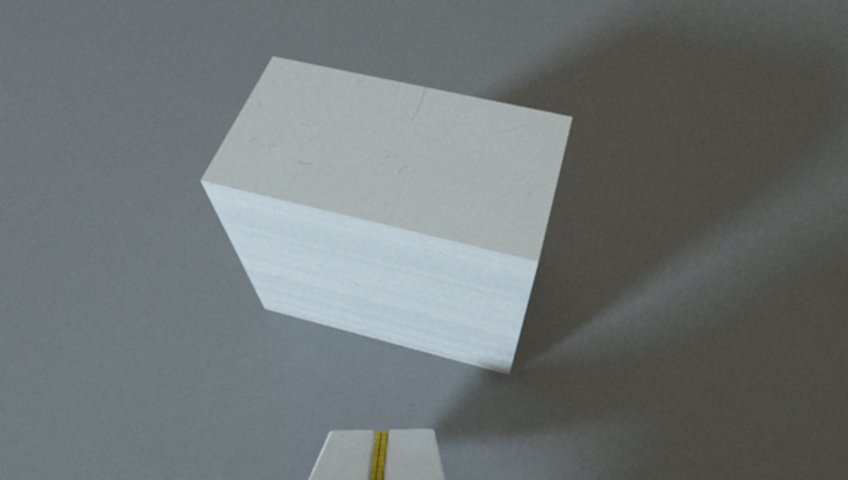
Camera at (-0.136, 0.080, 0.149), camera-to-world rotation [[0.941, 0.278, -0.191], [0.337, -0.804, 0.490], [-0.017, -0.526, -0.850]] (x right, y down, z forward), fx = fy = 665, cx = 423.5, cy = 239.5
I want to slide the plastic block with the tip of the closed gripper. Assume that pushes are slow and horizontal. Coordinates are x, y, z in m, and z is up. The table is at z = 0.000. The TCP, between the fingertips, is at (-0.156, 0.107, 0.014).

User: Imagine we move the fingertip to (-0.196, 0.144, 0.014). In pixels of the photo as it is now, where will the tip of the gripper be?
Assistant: (286, 251)

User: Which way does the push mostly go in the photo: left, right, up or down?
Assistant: up

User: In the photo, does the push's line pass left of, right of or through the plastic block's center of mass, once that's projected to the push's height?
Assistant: Left of it

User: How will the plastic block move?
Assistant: It slides, and turns clockwise by about 25° (seen from above).
